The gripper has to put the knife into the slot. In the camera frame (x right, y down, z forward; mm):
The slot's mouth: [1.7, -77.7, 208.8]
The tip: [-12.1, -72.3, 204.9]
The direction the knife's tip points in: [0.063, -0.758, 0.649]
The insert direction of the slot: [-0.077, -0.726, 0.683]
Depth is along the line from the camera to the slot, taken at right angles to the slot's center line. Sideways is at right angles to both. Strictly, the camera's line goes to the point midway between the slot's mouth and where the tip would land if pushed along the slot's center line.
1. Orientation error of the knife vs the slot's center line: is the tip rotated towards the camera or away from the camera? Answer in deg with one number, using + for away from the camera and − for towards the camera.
-2

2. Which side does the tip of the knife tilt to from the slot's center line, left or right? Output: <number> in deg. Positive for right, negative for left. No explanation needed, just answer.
8

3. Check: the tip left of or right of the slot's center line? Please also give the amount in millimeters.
left, 14.3 mm
